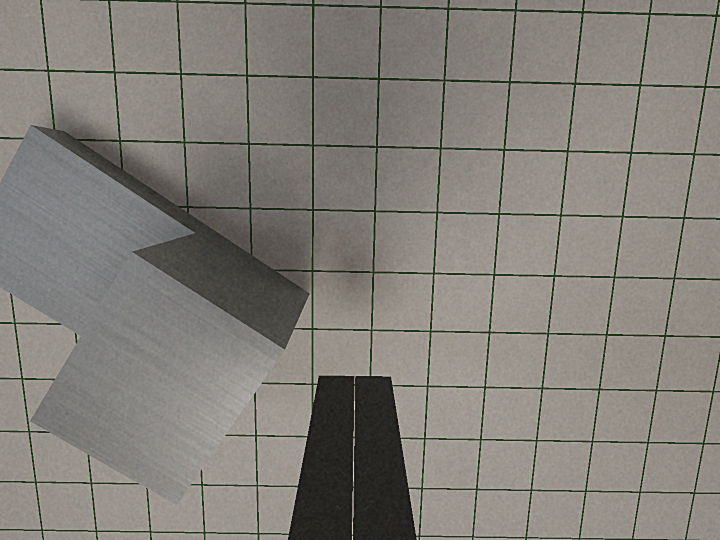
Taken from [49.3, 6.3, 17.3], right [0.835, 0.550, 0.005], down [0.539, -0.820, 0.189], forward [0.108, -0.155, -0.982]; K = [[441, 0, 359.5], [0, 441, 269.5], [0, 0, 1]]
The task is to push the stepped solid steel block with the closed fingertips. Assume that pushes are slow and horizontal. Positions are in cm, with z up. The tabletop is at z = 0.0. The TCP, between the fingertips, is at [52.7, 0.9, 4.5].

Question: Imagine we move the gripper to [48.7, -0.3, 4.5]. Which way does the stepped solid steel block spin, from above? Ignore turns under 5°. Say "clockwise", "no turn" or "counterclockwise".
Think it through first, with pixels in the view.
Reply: The push goes from [354, 391] to [224, 357].
In the view, it goes mostly left.
The center of mass is at [164, 314]. Projected to the push's height, it's at [136, 333].
The push's line passes through the center of mass.
Pushing left, through the center of mass, slides it with almost no turn.
Answer: no turn

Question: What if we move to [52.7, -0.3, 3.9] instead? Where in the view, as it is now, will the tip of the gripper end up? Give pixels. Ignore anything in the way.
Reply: [333, 412]

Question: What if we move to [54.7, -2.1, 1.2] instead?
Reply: [357, 439]

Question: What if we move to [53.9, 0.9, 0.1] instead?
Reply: [379, 358]

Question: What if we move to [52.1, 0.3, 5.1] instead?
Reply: [326, 407]
